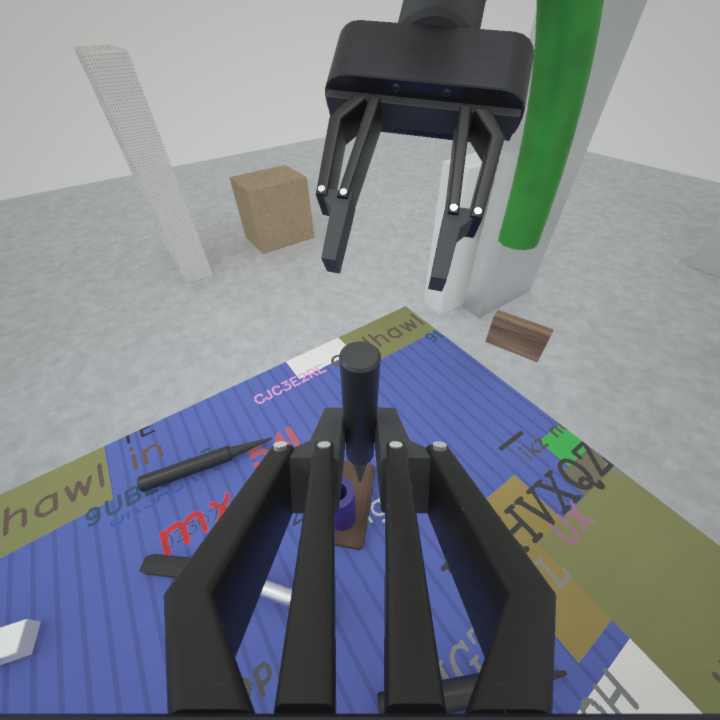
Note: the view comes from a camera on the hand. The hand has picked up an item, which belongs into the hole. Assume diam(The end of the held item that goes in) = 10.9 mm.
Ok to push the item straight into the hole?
Not yet. Swing the item's tail end 4 deg further from the camera, pivoting on its tip. Move the item 15 mm to the left and 12 mm further from the camera. Then push it straight in.
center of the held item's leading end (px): [360, 480]
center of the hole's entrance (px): [338, 491]
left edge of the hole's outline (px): [329, 492]
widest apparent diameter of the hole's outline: 18 px
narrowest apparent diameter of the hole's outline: 17 px
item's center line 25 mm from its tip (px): [360, 464]
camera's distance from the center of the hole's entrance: 26.0 cm
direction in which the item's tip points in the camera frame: [0.00, 0.65, 0.76]
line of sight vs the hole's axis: 23 deg
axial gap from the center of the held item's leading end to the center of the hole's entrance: 39 mm
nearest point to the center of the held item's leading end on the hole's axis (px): [334, 466]
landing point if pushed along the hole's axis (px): [361, 505]
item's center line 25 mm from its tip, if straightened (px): [359, 461]
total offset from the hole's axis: 19 mm
